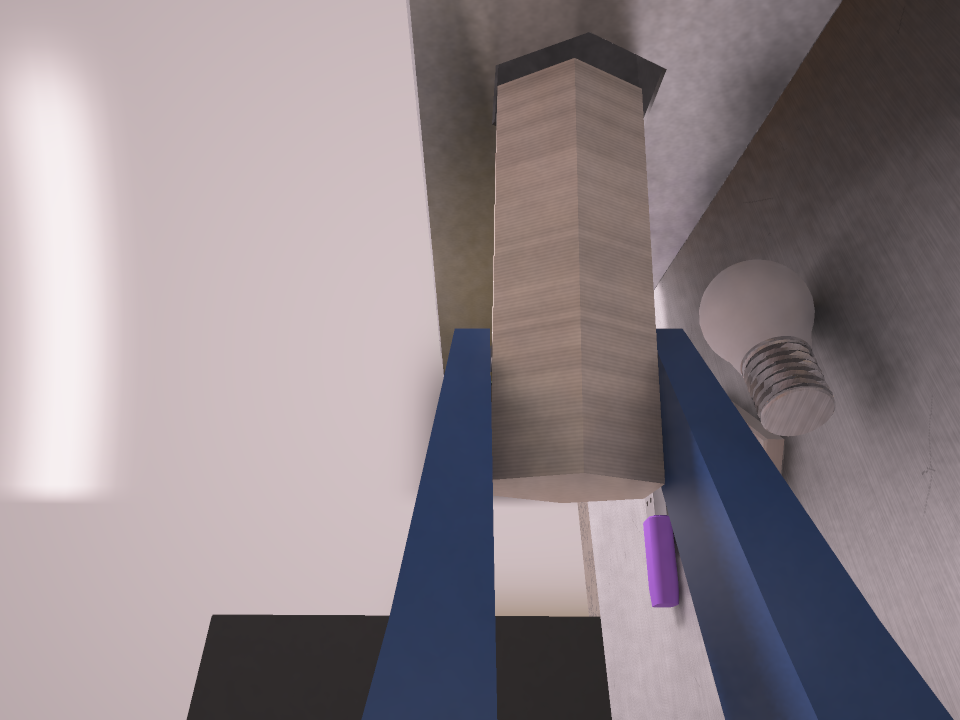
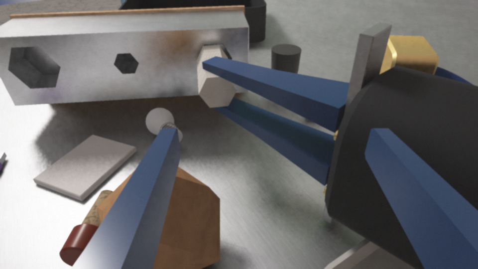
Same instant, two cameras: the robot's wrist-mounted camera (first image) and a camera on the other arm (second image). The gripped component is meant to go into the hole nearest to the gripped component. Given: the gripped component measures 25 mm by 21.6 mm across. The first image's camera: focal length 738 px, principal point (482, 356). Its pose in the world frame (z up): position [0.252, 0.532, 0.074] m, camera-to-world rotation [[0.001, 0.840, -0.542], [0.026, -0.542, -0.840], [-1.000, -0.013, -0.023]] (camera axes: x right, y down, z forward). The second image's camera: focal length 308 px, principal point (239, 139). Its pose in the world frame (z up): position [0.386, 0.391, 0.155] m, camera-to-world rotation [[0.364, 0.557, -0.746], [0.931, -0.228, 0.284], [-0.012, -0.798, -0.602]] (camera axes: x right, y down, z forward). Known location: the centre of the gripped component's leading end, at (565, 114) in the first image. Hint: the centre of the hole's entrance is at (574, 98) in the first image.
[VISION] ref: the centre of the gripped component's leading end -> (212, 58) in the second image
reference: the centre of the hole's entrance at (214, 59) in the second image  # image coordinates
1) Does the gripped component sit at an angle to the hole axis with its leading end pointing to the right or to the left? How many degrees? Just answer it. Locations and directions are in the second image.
2 deg left

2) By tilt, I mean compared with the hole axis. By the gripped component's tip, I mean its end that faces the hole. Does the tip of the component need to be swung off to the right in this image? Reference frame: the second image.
Yes.

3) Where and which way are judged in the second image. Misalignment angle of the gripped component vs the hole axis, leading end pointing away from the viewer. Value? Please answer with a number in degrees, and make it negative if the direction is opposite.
+1

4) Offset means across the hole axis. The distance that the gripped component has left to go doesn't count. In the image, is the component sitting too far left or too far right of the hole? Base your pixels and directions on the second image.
Left

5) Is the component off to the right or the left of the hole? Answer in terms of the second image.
It's off to the left.

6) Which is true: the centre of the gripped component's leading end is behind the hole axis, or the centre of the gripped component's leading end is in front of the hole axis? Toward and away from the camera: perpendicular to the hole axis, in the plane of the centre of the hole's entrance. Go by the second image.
in front

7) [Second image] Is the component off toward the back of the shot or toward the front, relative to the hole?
Toward the front

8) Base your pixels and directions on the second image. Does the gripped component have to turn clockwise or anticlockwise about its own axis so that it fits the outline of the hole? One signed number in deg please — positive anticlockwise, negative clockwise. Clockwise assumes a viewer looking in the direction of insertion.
-1
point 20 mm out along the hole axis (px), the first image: (578, 213)
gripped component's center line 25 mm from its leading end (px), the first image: (567, 256)
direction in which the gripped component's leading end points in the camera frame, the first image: [0.02, -0.94, 0.33]
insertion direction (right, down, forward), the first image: [0.01, -0.96, 0.30]
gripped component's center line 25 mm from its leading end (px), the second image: (214, 71)
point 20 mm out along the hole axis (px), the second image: (215, 69)
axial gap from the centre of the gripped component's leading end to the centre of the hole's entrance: 1.5 mm
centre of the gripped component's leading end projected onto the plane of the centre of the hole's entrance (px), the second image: (212, 58)
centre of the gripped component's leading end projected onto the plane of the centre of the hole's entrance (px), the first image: (565, 105)
